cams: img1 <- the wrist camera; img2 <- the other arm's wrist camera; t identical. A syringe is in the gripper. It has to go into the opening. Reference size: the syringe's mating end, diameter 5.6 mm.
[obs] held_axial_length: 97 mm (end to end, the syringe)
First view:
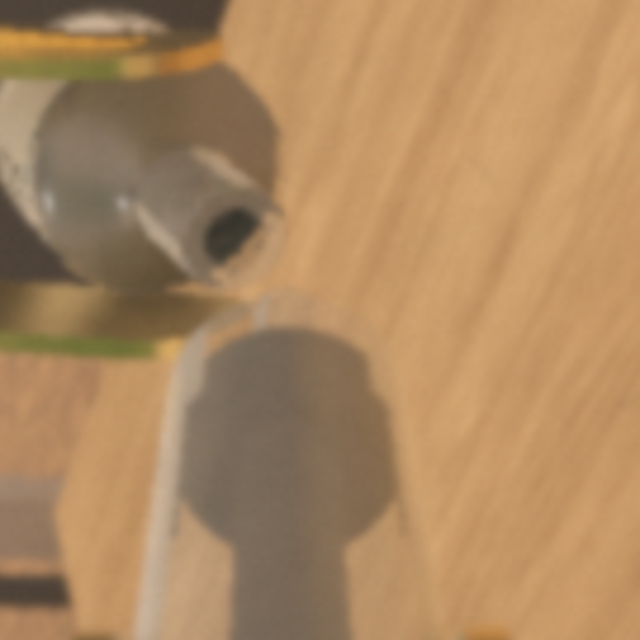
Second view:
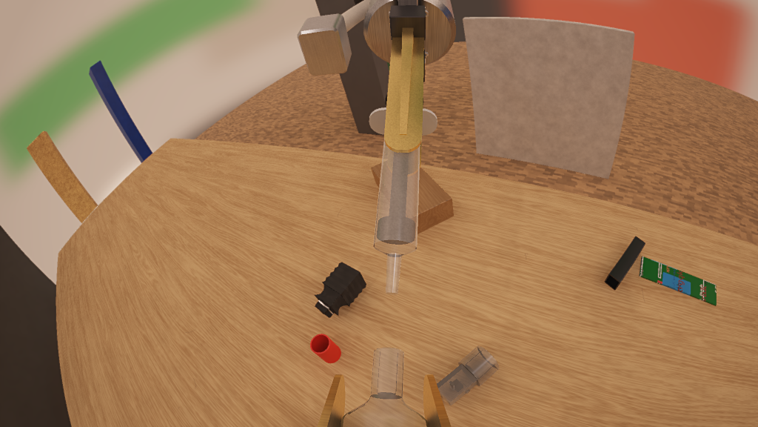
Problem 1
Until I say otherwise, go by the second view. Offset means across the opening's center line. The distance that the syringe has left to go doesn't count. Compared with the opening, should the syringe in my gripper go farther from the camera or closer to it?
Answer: It should go farther from the camera.

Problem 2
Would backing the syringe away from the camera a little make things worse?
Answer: No

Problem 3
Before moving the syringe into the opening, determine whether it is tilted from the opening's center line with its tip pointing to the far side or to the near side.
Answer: Far side

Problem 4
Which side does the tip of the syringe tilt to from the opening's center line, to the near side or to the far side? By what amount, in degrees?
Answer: 19 degrees to the far side

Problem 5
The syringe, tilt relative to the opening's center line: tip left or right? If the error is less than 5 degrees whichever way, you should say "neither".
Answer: neither

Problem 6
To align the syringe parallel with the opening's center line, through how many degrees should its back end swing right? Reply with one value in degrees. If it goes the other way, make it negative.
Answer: -1
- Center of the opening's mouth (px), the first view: (235, 239)
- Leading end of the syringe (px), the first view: (285, 312)
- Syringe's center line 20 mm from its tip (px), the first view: (287, 414)
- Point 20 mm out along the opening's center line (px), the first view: (311, 303)
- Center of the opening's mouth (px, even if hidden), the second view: (388, 351)
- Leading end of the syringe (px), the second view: (391, 293)
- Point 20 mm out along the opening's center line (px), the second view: (391, 300)
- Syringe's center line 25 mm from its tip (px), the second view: (396, 230)
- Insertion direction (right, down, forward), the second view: [-0.06, 0.72, -0.70]
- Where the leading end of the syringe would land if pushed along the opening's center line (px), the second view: (388, 349)
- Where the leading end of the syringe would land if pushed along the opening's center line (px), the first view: (207, 243)
